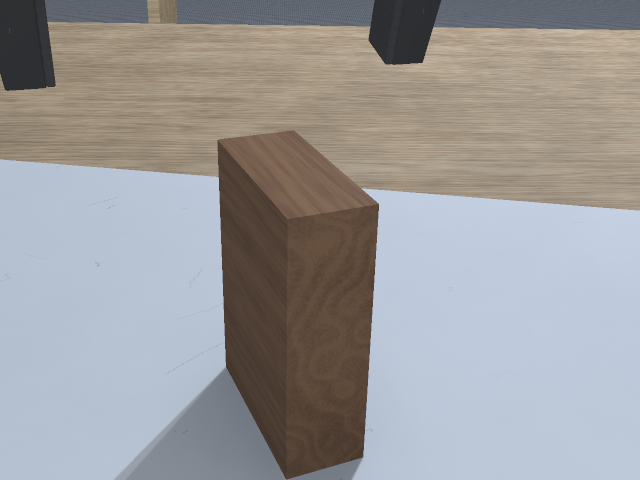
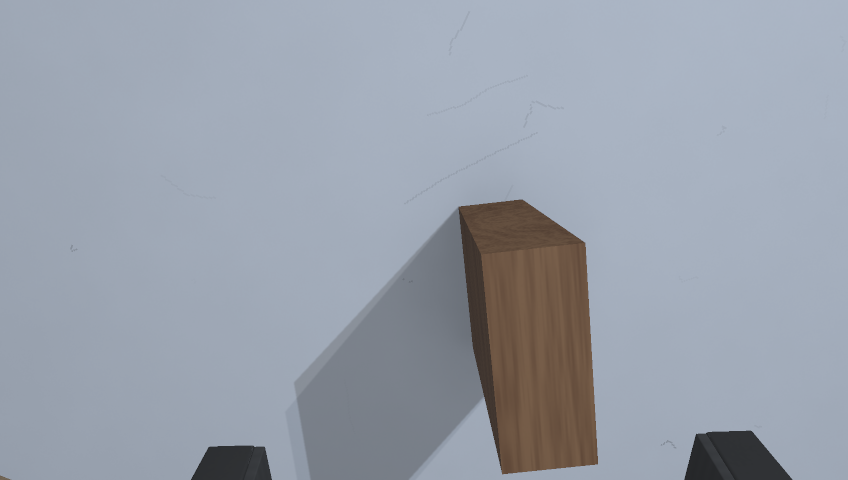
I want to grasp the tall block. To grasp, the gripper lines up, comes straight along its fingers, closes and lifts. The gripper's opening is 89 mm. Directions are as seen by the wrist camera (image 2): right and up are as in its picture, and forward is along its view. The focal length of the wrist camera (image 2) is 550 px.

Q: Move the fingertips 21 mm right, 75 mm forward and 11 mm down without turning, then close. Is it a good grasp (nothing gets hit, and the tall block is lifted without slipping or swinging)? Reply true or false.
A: true
